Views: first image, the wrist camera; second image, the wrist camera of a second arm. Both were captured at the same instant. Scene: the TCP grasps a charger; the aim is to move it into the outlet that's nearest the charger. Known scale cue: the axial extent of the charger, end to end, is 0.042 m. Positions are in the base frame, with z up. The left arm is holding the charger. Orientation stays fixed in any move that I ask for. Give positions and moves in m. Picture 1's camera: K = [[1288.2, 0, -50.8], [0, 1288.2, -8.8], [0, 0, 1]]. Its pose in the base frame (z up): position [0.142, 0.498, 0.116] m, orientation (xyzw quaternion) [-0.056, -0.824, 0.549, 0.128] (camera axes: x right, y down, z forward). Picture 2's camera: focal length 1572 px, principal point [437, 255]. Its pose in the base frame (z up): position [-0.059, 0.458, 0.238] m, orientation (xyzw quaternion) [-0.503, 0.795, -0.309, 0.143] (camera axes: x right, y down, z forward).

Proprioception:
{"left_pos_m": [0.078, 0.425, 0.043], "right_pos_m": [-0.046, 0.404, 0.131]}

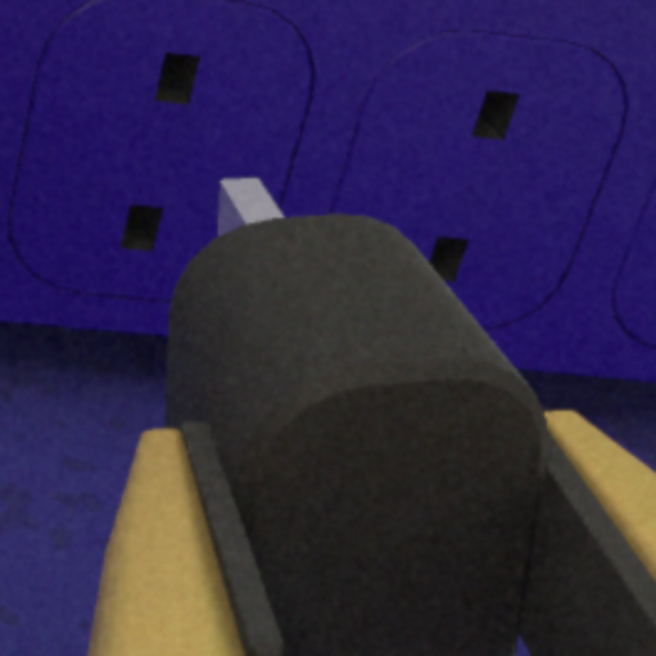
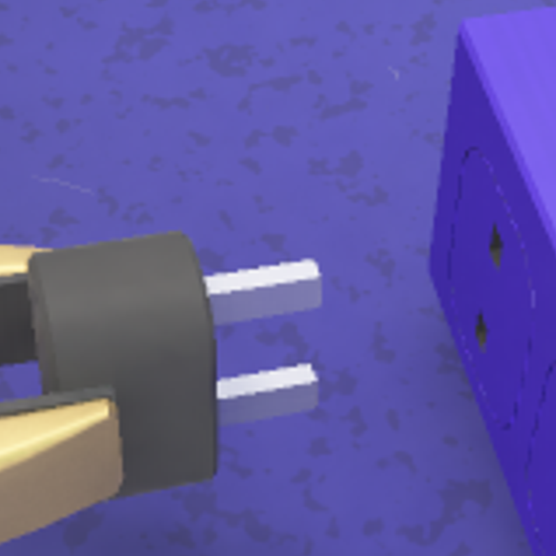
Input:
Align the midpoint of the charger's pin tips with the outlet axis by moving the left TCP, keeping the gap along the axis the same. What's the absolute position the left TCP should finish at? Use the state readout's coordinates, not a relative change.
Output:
[0.080, 0.425, 0.044]
